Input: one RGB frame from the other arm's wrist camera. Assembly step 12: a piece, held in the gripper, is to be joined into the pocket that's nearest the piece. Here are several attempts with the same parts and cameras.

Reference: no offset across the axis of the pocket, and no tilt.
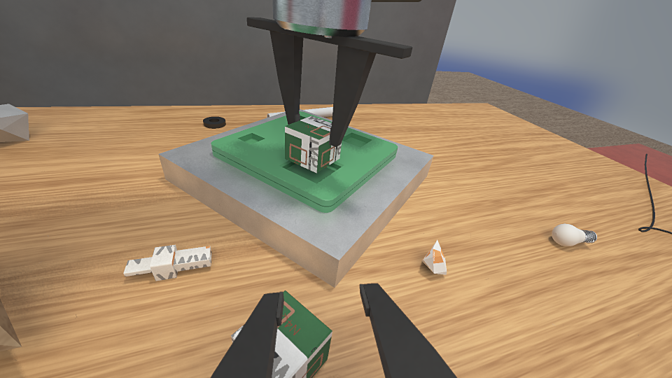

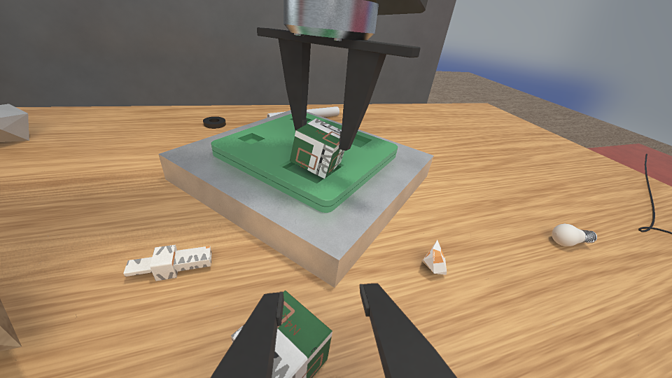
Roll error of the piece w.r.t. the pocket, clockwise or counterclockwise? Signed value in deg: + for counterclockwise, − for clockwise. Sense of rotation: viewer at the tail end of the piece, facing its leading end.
10.0
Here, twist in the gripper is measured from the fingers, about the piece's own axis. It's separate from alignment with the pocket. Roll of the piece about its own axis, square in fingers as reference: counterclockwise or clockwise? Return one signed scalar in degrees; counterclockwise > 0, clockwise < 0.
10.2
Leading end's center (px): (316, 162)
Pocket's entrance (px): (312, 165)

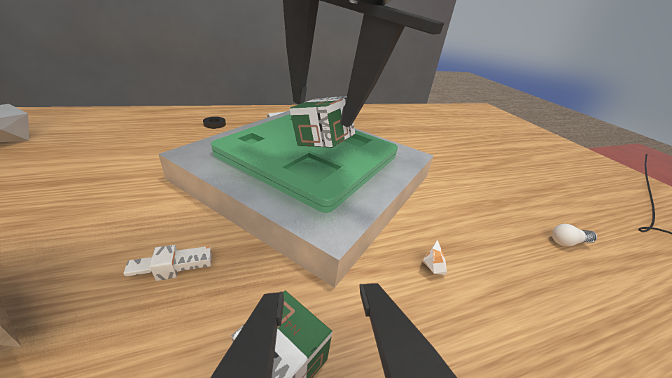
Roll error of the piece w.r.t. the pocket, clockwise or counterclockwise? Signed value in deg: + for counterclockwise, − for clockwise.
1.4
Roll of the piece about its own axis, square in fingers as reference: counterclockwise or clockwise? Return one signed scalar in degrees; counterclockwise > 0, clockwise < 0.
0.0
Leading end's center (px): (326, 140)
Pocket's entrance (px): (312, 165)

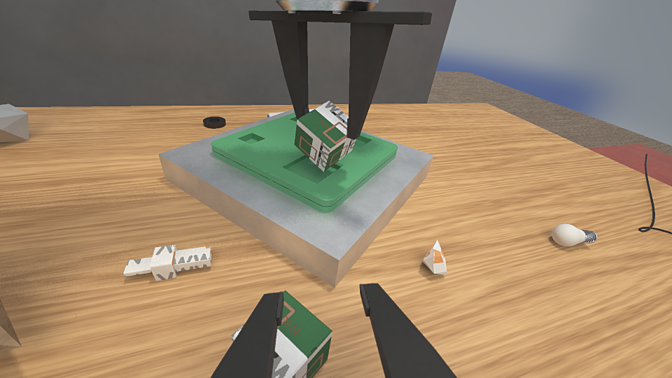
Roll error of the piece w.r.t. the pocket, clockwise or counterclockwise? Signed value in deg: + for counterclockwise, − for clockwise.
-5.6
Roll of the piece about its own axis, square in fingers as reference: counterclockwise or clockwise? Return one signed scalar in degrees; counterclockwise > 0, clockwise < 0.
-10.3
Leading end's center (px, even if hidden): (323, 148)
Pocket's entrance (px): (312, 165)
